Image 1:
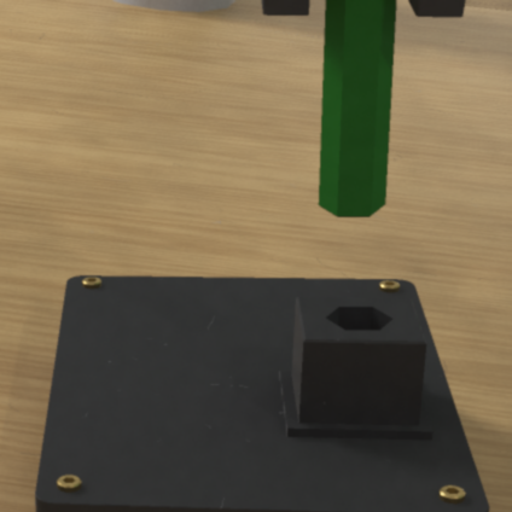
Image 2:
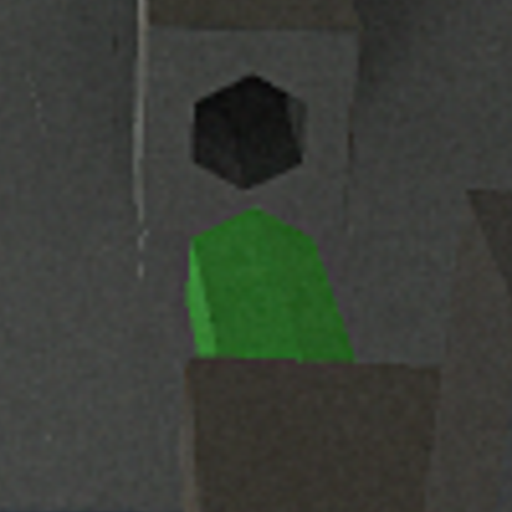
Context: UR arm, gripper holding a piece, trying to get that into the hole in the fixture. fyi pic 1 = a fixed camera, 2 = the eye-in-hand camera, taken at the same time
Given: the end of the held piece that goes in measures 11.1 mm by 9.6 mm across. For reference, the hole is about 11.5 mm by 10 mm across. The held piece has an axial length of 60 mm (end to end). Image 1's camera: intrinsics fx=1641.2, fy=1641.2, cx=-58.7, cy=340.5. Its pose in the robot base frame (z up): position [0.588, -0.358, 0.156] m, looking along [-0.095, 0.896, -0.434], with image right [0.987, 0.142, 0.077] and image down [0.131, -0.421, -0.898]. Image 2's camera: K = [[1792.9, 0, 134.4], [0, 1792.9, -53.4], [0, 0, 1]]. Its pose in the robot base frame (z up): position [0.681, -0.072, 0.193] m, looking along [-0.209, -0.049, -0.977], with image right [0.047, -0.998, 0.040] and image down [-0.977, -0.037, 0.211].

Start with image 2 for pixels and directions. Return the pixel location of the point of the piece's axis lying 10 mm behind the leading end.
(268, 336)
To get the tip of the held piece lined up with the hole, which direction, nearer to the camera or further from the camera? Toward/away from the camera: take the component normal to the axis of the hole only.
Nearer
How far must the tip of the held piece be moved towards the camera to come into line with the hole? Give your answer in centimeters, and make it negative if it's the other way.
+0.18
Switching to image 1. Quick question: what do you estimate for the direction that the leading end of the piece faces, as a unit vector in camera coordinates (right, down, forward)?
[0.07, 0.88, 0.46]
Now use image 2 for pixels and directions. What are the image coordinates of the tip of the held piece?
(249, 266)
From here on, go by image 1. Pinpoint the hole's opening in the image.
(359, 318)
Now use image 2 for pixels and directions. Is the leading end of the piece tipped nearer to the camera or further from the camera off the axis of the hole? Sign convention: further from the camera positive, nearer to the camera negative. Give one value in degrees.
-2.2
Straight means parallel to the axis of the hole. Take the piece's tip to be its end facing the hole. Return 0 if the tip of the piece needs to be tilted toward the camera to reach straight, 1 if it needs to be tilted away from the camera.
1
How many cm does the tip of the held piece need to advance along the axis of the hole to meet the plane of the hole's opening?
1.99 cm
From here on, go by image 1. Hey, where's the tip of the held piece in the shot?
(351, 207)
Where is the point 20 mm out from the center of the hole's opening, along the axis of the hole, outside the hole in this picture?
(367, 210)
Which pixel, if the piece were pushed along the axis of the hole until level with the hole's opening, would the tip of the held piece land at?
(344, 313)
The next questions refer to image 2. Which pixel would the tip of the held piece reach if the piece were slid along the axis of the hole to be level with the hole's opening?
(227, 156)
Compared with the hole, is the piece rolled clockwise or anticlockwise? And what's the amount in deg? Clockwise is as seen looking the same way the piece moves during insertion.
Clockwise, 1.3°
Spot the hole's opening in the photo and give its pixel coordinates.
(248, 132)
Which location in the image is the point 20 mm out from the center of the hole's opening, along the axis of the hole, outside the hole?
(273, 241)
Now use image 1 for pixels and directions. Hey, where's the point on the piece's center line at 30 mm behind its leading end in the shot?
(359, 35)
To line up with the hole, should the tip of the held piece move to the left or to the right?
Right
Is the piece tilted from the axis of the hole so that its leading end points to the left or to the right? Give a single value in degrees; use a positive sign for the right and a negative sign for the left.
+1.2
